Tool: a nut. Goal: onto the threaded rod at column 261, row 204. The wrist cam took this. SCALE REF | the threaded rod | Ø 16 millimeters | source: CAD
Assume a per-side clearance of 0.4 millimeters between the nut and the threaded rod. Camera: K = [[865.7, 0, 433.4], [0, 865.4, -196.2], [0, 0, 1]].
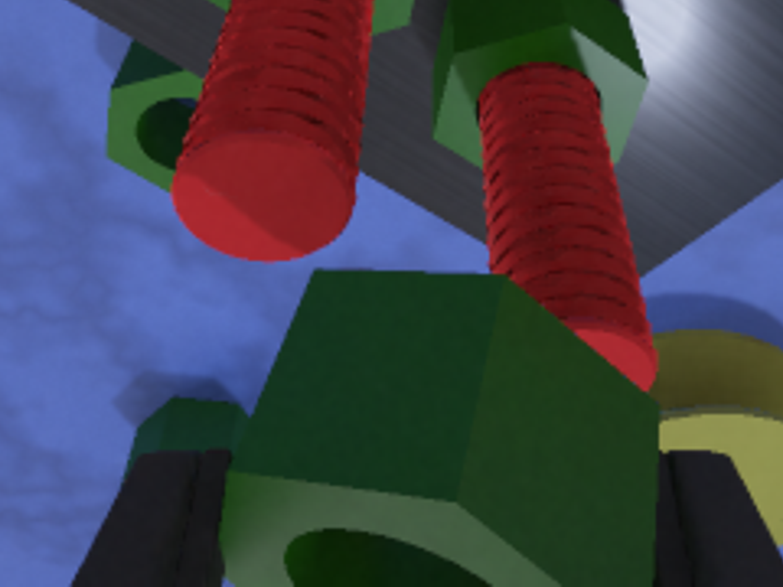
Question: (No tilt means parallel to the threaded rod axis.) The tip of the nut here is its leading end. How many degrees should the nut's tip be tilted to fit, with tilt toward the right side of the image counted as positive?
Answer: -15°

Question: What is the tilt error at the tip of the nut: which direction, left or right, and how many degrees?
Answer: Right, 15°

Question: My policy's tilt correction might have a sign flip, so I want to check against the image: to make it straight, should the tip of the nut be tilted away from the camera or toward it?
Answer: The tip should be tilted away from the camera.

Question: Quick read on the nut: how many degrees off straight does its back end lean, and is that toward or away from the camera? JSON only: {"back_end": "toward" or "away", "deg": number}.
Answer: {"back_end": "away", "deg": 3}

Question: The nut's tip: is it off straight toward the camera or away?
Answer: Toward, by 3°.

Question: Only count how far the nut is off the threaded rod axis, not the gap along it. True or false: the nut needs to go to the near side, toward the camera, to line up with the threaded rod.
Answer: True

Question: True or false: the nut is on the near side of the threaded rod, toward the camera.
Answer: False

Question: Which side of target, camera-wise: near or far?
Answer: Far.

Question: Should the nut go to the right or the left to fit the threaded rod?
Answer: It should go to the left.

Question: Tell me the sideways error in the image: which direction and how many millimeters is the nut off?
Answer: Right, 17.1 mm

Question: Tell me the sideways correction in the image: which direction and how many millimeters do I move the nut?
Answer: Left, 17.1 mm
